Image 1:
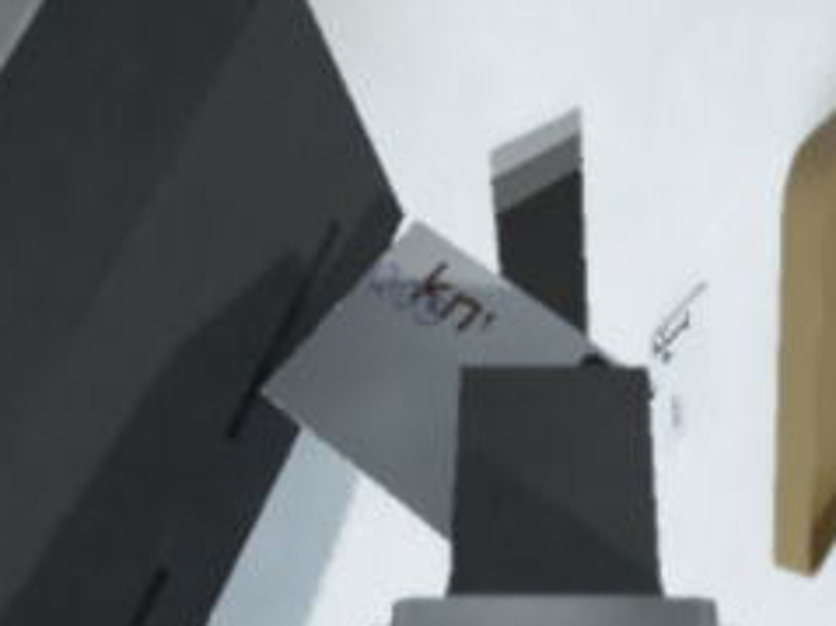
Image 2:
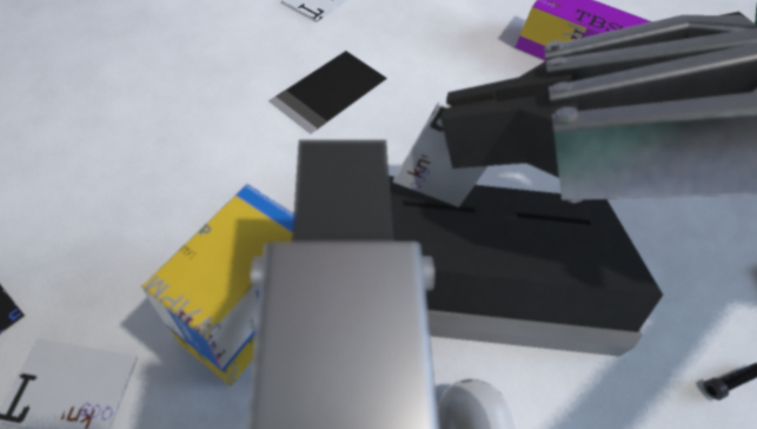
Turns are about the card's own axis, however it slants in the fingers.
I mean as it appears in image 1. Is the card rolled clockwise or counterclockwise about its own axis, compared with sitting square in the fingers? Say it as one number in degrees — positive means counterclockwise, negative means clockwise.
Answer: 10
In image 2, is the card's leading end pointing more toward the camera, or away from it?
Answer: away
